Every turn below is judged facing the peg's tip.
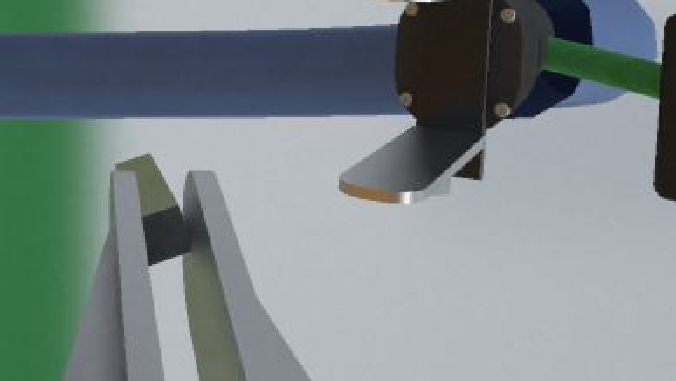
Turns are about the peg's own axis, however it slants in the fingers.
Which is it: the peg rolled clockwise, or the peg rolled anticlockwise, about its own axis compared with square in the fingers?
Clockwise
